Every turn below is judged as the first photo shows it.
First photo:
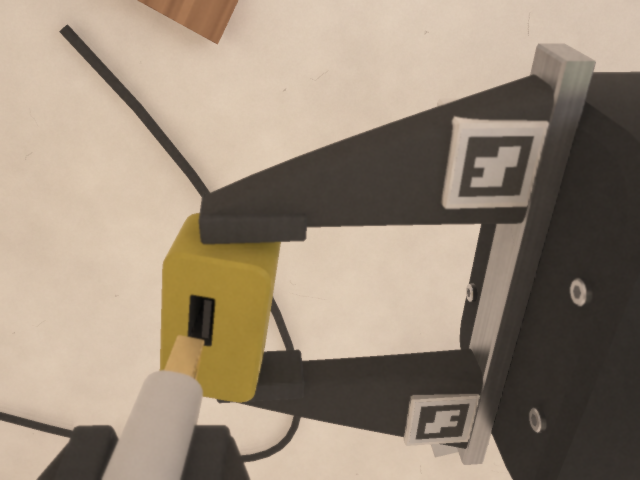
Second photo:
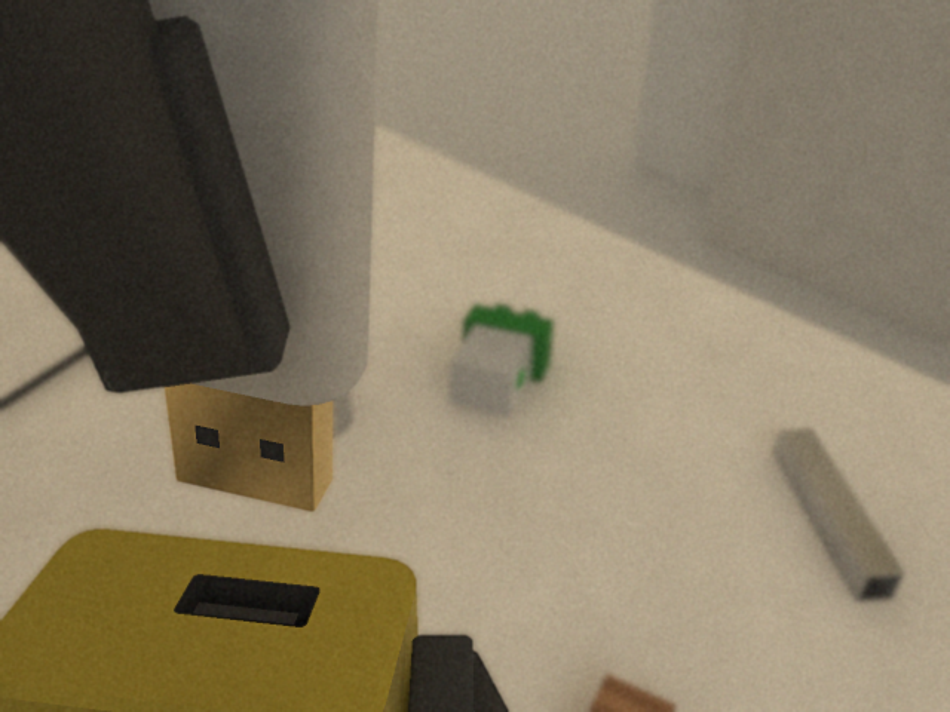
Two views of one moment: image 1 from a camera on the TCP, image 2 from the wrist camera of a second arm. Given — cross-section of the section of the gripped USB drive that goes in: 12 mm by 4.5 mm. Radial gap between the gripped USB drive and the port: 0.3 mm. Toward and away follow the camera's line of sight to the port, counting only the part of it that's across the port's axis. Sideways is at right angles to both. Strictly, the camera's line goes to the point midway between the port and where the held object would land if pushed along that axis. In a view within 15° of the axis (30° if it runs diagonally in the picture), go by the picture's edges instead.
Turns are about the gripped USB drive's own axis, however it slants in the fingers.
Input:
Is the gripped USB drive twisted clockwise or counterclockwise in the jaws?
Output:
Clockwise
